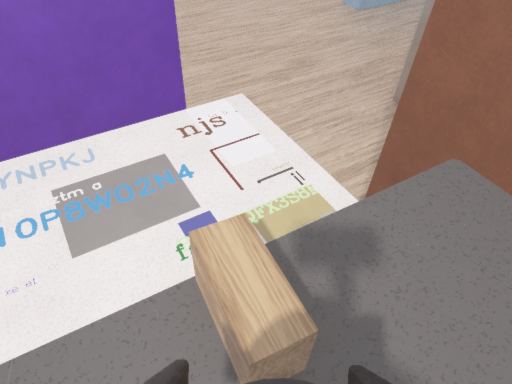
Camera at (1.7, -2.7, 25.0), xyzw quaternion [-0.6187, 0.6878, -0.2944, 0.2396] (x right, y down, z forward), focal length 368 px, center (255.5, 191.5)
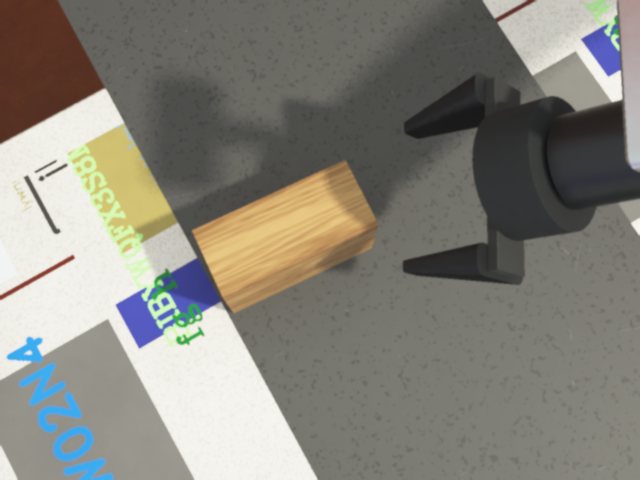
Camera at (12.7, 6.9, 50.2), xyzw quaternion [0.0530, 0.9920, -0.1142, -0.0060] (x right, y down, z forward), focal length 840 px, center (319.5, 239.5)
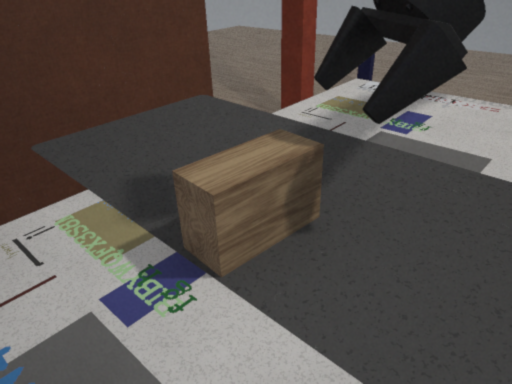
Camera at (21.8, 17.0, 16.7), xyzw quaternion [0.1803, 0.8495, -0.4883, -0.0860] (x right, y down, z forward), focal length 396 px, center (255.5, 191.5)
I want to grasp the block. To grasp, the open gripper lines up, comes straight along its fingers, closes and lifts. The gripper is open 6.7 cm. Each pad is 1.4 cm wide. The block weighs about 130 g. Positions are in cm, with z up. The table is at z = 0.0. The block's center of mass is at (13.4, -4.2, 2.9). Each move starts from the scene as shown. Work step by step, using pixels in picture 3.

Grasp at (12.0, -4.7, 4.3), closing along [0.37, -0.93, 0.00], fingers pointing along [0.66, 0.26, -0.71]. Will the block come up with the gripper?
Open fingertips: (235, 156) and (308, 187)
Their height above the table: 4.3 cm
Way in: clear.
The fingers overlap it by 2.9 cm from their tips.
Width at the pads: 4.1 cm
Once gripped, the pads press on it head-on.
Weight: about 130 g
Center of mass: (253, 196)
The pads can hold that.
Answer: Yes

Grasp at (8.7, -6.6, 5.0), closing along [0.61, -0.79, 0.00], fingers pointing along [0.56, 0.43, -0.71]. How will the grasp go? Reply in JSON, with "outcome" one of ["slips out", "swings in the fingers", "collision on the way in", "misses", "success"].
Open fingertips: (258, 134) and (342, 150)
Their height above the table: 5.0 cm
Way in: clear.
The fingers overlap it by 0.4 cm from their tips.
They meet a corner or a slope.
That's too steep for friction to hold.
Answer: {"outcome": "slips out"}

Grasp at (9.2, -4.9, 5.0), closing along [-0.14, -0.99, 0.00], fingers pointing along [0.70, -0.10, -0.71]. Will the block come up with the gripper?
Open fingertips: (288, 134) and (323, 173)
Their height above the table: 5.0 cm
Way in: clear.
The fingers overlap it by 1.3 cm from their tips.
They meet a corner or a slope.
That's too steep for friction to hold.
Answer: No.

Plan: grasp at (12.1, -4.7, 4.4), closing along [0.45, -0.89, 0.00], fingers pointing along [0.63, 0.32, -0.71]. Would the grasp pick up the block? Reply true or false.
Open fingertips: (231, 157) and (309, 185)
Their height above the table: 4.4 cm
Way in: clear.
The fingers overlap it by 2.8 cm from their tips.
Width at the pads: 4.3 cm
Once gripped, the pads press on it head-on.
Weight: about 130 g
Center of mass: (253, 196)
The pads can hold that.
Answer: true

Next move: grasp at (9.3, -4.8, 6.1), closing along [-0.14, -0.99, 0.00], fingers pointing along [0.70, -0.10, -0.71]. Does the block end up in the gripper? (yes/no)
Open fingertips: (289, 122) and (325, 159)
Their height above the table: 6.1 cm
Way in: clear.
The fingers overlap it by 0.4 cm from their tips.
They meet a corner or a slope.
That's too steep for friction to hold.
Answer: no

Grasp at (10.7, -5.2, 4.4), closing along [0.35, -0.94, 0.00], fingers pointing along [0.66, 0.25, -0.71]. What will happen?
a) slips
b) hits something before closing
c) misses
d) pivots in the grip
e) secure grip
Open fingertips: (251, 149) and (322, 178)
Their height above the table: 4.4 cm
Way in: clear.
The fingers overlap it by 2.3 cm from their tips.
Width at the pads: 4.0 cm
Once gripped, the pads press on it head-on.
Weight: about 130 g
Center of mass: (253, 196)
The pads can hold that.
Answer: e
